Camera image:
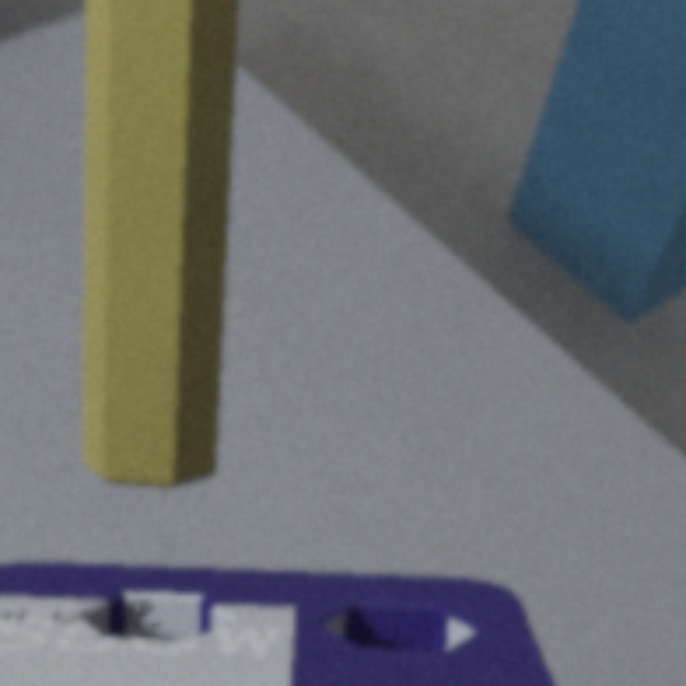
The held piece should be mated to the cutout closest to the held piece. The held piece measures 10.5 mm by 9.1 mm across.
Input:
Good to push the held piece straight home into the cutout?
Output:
No. Twist the held piece 3° anticlockwise, as seen from its back end. Shift the held piece 1.8 mm nearer to the camera. Then push it straight in.
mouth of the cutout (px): (155, 615)
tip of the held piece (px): (148, 473)
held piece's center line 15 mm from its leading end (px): (154, 270)
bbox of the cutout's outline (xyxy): [82, 593, 228, 638]
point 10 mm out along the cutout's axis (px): (155, 490)
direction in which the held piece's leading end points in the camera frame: [-0.06, 0.92, 0.38]
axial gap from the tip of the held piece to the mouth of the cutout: 10.9 mm
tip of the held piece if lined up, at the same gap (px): (155, 478)
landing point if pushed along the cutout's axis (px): (149, 608)
